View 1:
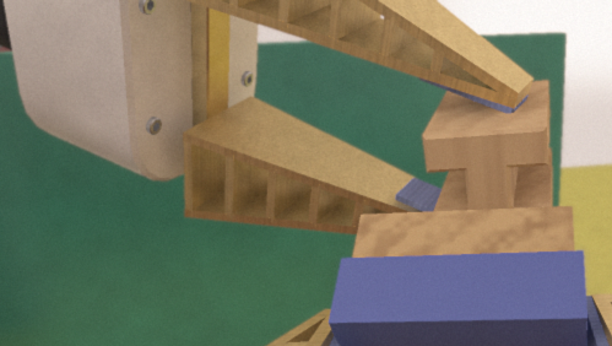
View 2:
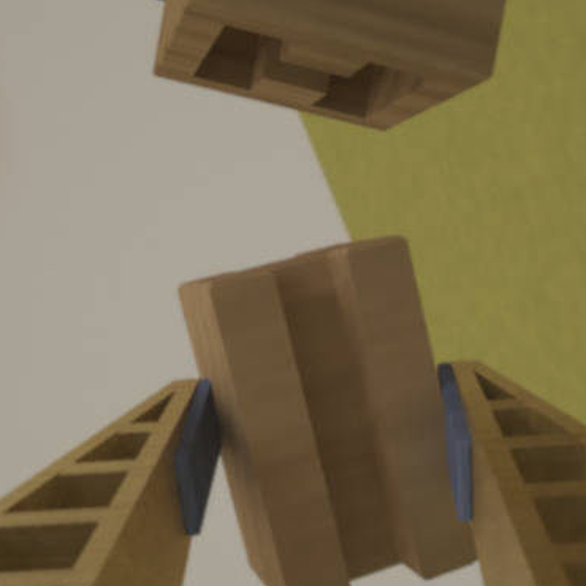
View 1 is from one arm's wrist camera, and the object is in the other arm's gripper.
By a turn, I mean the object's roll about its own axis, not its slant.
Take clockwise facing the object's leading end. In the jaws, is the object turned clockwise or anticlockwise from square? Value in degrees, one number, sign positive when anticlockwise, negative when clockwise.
19.8
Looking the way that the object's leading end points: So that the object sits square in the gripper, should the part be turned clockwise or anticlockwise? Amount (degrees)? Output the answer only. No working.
Anticlockwise, 19.8°
